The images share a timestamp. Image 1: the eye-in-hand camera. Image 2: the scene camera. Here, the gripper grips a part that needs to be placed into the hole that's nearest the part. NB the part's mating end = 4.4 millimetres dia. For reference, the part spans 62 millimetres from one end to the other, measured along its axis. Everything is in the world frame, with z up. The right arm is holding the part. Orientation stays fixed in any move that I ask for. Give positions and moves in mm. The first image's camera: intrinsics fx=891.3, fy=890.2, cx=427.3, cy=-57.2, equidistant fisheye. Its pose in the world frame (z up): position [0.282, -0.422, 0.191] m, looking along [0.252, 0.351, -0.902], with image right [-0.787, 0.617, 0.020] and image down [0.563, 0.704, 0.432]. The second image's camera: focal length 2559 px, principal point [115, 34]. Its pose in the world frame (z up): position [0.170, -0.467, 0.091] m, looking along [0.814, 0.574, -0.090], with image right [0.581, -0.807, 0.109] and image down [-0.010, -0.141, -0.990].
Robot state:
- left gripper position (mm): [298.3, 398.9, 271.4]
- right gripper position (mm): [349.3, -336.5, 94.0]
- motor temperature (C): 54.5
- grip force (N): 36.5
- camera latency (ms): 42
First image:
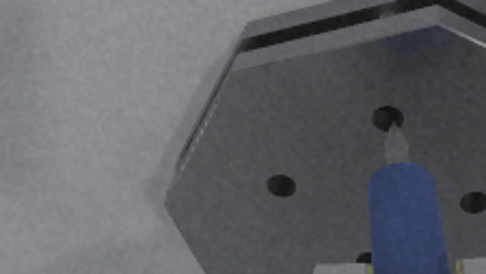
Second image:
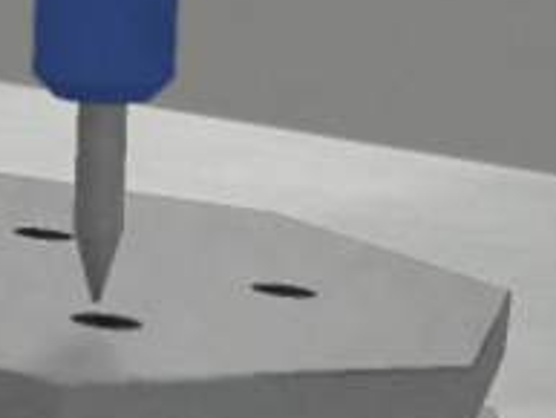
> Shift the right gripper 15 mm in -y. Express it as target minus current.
[0.0, -15.0, 0.0]
